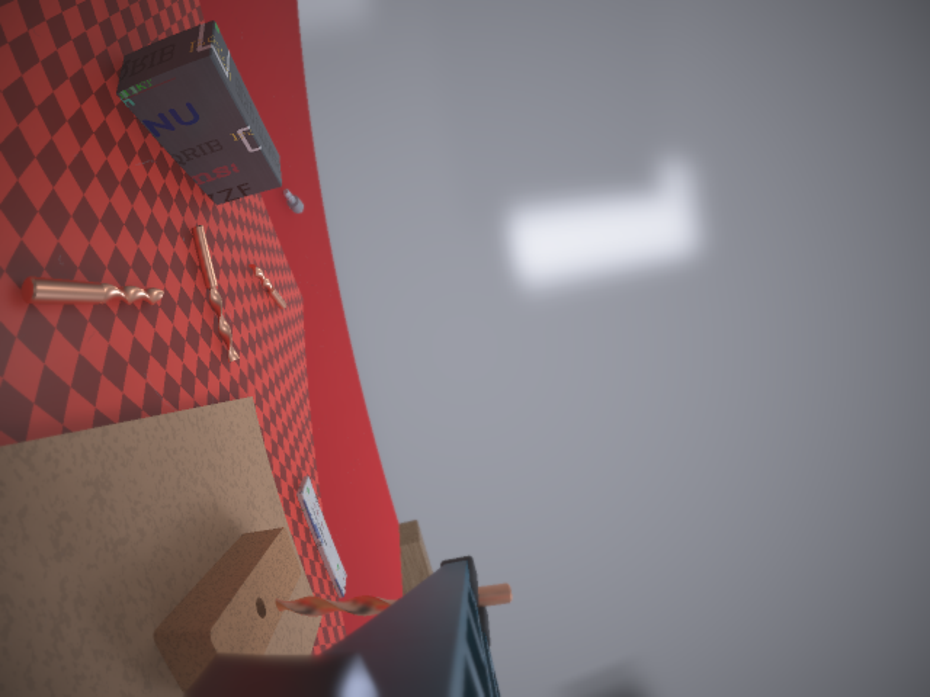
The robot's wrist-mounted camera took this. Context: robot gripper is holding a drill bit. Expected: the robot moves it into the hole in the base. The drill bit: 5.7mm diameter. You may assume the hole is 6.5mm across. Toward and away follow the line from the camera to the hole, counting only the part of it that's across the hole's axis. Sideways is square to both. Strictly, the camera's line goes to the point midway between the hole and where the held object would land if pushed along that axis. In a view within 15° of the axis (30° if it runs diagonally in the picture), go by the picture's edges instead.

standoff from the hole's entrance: 9 mm
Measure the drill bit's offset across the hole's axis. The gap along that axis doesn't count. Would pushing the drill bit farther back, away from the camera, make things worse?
No
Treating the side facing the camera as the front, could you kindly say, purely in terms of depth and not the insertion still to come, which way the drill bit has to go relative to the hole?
Toward the back
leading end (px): (278, 605)
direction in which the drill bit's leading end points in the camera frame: [-0.99, 0.06, -0.12]
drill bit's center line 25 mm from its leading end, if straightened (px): (366, 591)
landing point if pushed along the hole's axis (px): (248, 608)
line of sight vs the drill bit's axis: 71°
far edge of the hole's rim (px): (265, 607)
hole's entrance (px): (261, 608)
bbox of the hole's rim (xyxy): [255, 597, 265, 618]
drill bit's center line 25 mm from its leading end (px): (369, 605)
